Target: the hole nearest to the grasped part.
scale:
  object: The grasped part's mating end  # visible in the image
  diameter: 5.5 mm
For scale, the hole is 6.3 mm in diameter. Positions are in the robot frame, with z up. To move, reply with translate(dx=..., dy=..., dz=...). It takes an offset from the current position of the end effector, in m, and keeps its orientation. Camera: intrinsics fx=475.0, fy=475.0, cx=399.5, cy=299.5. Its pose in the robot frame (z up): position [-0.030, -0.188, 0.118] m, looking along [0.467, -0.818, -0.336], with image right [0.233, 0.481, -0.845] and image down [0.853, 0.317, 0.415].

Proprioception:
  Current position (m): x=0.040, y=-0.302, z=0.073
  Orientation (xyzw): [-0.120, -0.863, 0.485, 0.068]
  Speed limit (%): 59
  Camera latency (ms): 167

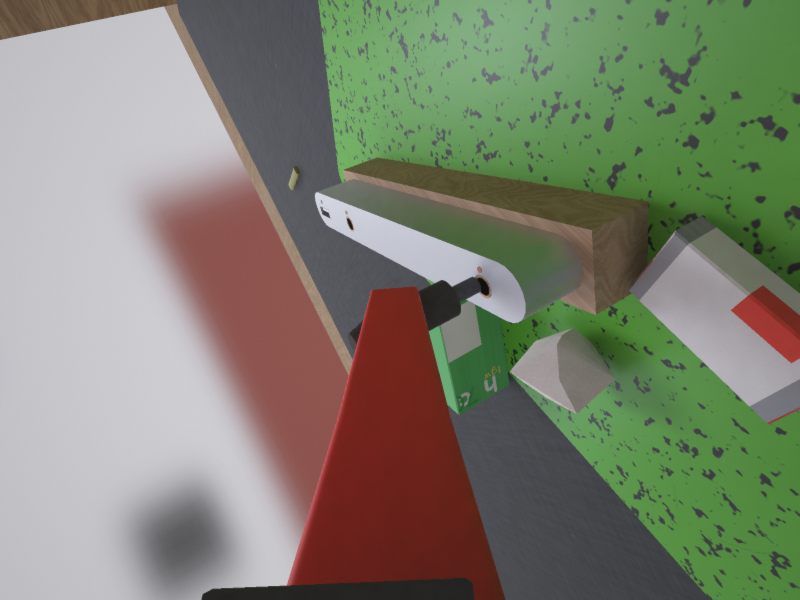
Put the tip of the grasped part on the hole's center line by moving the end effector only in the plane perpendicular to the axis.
translate(dx=0.000, dy=0.003, dz=0.000)
